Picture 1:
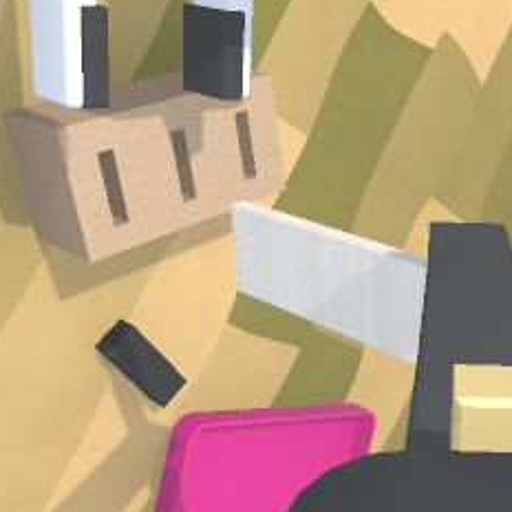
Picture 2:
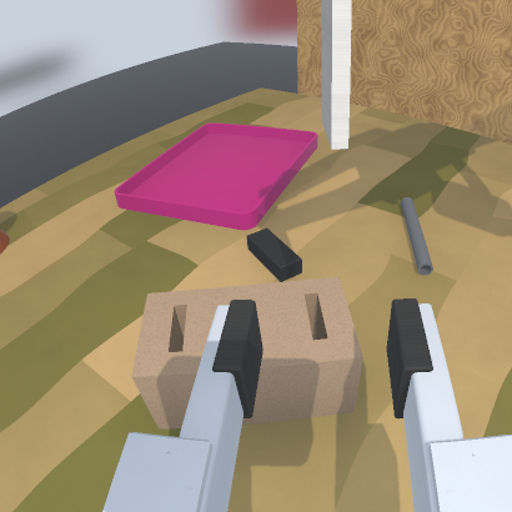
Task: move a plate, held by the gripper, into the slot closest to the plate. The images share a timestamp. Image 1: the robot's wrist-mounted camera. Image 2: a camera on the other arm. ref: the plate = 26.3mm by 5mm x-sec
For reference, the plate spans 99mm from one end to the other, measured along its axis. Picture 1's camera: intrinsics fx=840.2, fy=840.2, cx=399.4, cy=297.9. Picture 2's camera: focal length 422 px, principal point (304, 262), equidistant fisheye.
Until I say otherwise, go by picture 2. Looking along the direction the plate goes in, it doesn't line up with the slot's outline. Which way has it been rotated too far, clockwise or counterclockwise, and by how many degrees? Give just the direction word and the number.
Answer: clockwise 4

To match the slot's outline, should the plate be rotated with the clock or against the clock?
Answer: against

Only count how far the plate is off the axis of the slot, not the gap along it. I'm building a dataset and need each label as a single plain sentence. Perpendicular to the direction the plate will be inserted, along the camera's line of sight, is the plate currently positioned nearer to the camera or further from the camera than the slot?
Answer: It is positioned further from the camera.

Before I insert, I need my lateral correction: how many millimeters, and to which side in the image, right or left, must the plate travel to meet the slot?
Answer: 5 mm, left

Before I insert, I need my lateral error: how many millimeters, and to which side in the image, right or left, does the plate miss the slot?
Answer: 5 mm, right
